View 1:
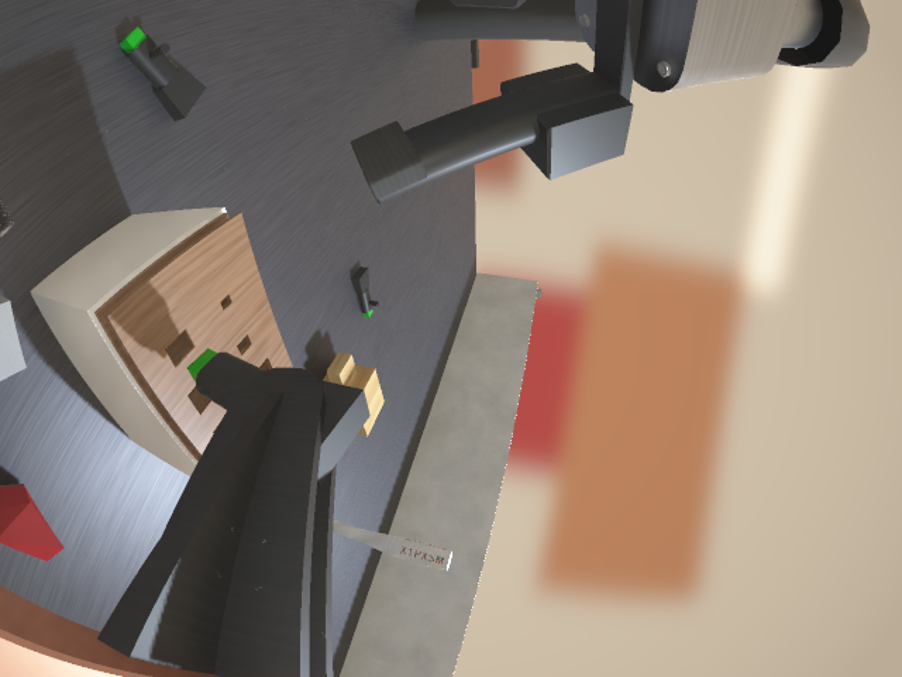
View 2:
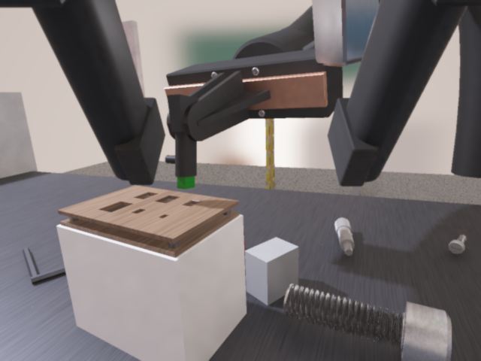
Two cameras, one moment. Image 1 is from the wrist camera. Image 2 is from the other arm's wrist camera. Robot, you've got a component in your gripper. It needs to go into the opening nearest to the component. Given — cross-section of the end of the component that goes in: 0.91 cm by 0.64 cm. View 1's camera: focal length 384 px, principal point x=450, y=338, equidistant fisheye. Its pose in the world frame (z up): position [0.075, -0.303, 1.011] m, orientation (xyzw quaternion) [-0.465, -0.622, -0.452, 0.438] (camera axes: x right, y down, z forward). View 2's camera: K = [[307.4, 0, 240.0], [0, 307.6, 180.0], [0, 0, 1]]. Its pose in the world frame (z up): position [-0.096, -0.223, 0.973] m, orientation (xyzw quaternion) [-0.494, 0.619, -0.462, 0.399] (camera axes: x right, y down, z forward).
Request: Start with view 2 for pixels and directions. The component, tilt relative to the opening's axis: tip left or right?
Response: left
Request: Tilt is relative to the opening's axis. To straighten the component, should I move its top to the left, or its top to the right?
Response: Top to the left
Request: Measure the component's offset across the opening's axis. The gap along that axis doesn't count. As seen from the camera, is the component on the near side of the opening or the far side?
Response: far
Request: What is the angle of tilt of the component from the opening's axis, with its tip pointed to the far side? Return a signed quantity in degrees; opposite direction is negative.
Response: -7
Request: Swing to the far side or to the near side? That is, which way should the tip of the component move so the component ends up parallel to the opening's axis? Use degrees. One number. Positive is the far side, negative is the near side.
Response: 7
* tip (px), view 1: x=201, y=365
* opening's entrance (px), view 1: x=180, y=348
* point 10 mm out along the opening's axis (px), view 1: x=200, y=354
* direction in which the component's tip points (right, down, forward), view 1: [-0.92, -0.26, 0.30]
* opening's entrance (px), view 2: x=191, y=203
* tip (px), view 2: x=186, y=188
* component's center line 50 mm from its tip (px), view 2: x=186, y=102
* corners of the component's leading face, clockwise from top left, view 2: x=177, y=188, x=186, y=186, x=194, y=187, x=185, y=189
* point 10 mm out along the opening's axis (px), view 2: x=190, y=187
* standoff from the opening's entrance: 8.7 mm
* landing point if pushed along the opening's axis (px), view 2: x=187, y=201
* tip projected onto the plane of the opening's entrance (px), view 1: x=184, y=360
